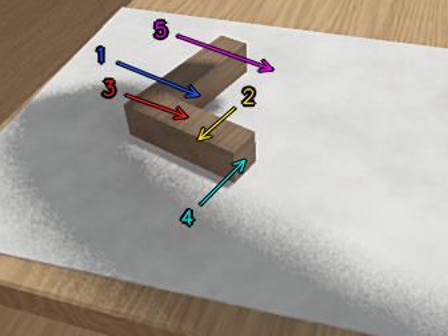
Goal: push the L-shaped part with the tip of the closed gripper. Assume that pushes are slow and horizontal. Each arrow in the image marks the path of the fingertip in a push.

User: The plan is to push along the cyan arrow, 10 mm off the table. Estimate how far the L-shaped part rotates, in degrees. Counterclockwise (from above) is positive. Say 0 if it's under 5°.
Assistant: 13
